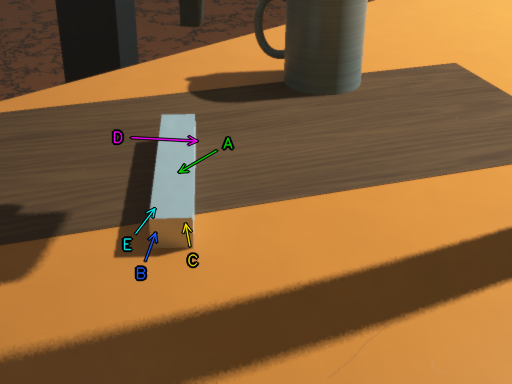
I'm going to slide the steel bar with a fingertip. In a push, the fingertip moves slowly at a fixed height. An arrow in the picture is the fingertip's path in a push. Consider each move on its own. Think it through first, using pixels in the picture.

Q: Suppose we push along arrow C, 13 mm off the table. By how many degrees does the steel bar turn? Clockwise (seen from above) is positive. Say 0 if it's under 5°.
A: Center of mass: (175, 172)
Path: (189, 246) to (185, 224)
The line of the push goes through the center of mass.
That leaves almost no lever to turn it.
Answer: 0

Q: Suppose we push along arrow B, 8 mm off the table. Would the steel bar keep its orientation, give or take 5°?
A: Center of mass: (175, 172)
Path: (145, 260) to (155, 233)
The line of the push goes through the center of mass.
That leaves almost no lever to turn it.
Answer: Yes.
